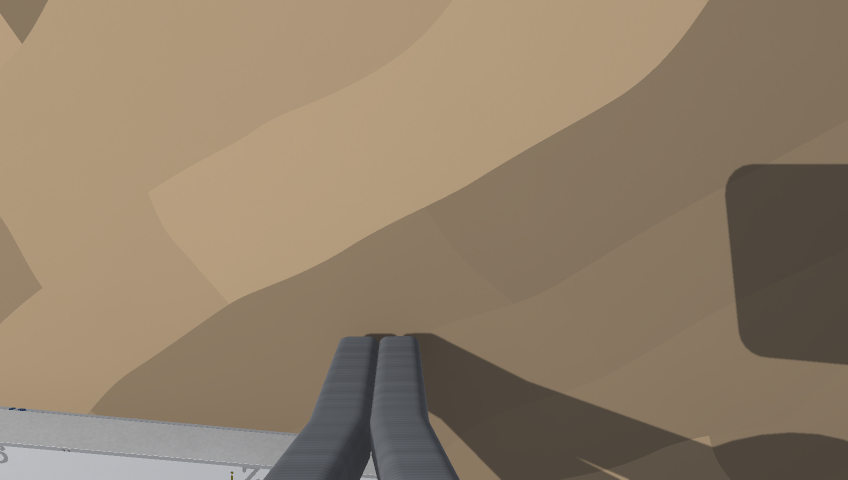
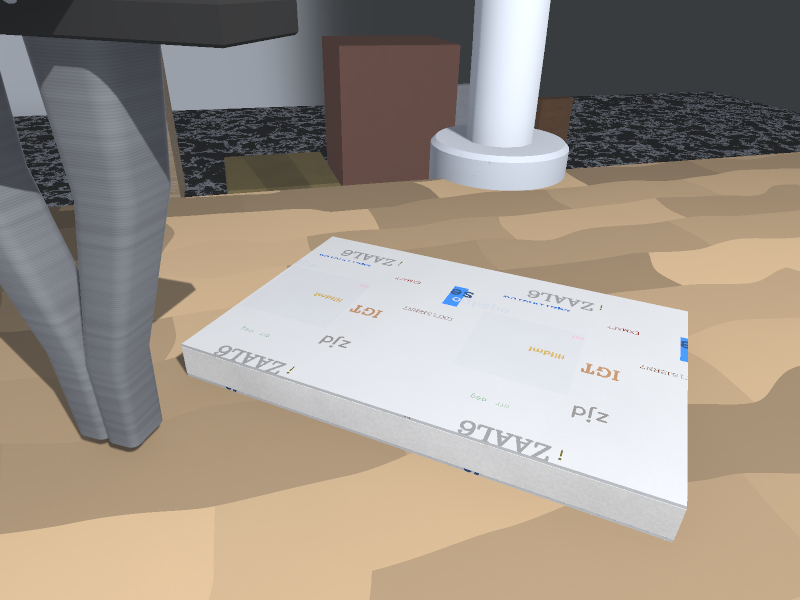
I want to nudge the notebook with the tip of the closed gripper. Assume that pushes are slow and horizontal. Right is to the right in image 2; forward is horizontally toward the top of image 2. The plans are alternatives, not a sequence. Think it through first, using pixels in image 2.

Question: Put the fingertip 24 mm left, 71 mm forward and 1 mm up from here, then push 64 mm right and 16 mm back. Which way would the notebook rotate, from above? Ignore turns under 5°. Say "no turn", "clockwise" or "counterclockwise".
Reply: Center of mass: (449, 342)
Path: (137, 290) to (301, 316)
The line of the push goes through the center of mass.
That leaves almost no lever to turn it.
Answer: no turn

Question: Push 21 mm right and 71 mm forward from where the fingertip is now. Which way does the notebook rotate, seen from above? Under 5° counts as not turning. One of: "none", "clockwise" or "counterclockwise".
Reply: Center of mass: (449, 342)
Path: (122, 425) to (259, 296)
Looking along the push, its line passes 75 mm left of the center of mass.
Pushing on the left turns it clockwise.
Answer: clockwise

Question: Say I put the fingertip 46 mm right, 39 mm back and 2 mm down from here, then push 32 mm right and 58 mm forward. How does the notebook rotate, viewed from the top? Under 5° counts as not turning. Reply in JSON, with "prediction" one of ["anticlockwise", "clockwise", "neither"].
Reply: Center of mass: (449, 342)
Path: (265, 566) to (414, 391)
Looking along the push, its line passes 1 mm right of the center of mass.
That leaves almost no lever to turn it.
Answer: {"prediction": "neither"}

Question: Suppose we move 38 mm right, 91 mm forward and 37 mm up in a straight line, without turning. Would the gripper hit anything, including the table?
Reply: Path of the gripper's tip: (122, 425) to (306, 183)
Height above the table: 6 mm to 43 mm
Nothing is in the way.
Answer: No.
